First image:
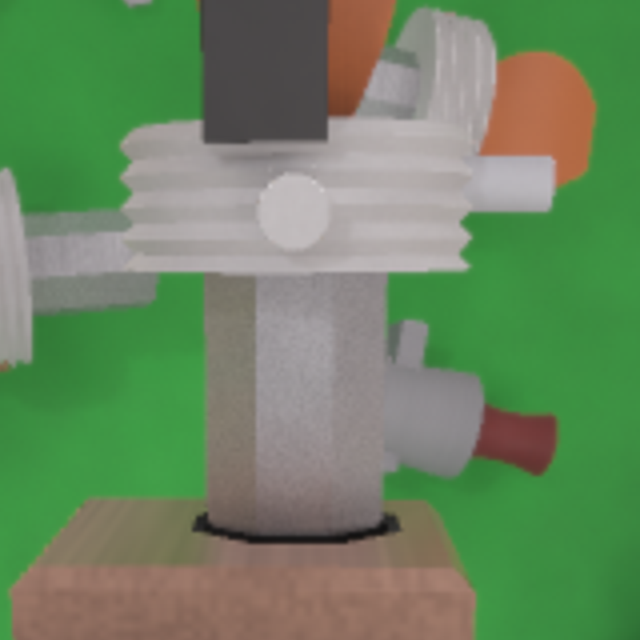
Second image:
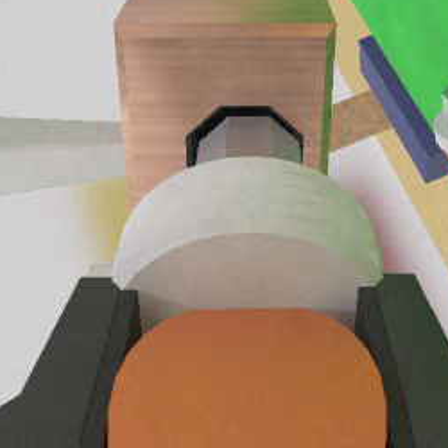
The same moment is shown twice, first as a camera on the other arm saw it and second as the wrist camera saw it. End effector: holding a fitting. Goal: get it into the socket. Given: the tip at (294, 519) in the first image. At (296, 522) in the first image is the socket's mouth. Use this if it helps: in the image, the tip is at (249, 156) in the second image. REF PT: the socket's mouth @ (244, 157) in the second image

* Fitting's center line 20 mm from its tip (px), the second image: (248, 231)
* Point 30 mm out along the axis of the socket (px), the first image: (298, 225)
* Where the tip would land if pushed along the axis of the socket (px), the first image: (294, 521)
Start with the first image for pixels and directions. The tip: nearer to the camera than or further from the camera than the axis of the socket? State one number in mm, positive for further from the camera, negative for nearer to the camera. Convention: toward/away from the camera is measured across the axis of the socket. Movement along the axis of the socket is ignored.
0.8
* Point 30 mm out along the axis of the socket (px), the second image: (243, 282)
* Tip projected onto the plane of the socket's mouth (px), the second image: (249, 156)
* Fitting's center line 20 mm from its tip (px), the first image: (295, 326)
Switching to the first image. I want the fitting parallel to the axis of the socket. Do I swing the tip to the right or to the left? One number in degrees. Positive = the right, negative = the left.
0
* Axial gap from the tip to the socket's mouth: 0.2 mm
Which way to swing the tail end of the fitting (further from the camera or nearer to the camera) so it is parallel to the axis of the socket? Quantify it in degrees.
0°
